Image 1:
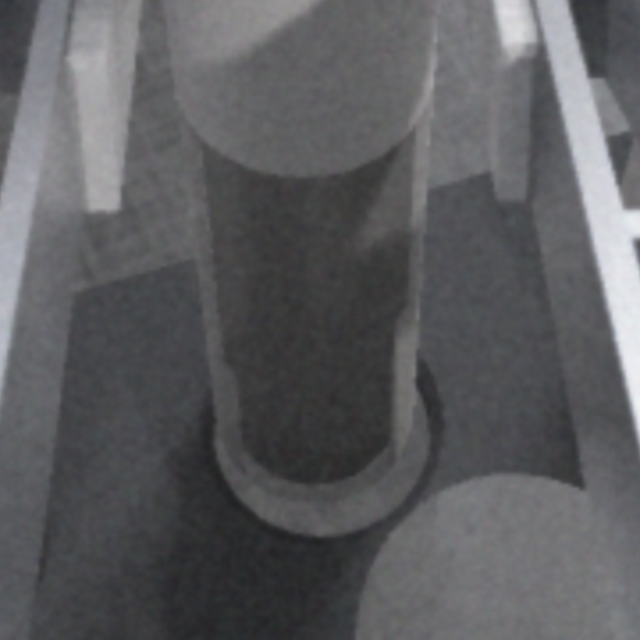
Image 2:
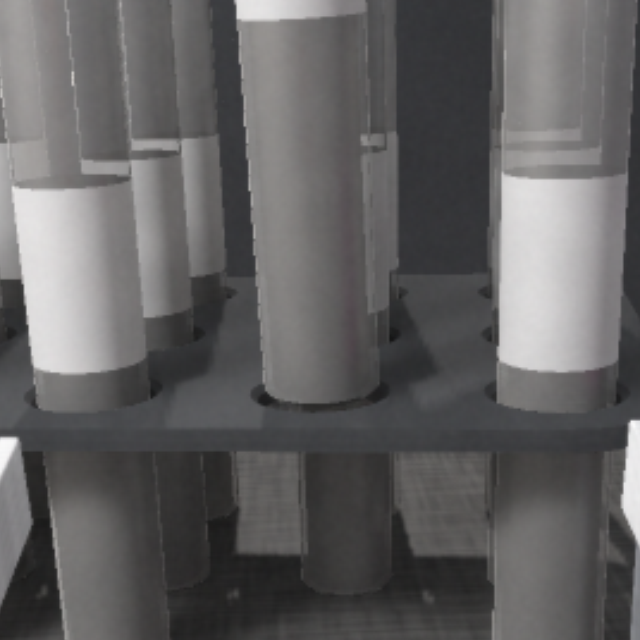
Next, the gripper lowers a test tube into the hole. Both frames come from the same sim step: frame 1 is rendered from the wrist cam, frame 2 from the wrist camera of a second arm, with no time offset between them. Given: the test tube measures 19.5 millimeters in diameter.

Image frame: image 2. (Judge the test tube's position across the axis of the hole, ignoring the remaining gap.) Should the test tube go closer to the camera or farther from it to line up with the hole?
Farther
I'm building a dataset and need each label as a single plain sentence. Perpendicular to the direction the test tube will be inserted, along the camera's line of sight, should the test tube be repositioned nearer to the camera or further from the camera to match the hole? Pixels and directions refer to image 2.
It should be repositioned further from the camera.
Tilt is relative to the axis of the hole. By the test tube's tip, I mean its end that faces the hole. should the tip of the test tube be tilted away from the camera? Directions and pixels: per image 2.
no
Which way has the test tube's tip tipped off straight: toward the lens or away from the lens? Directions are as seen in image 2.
Away from the lens, by 3.1°.
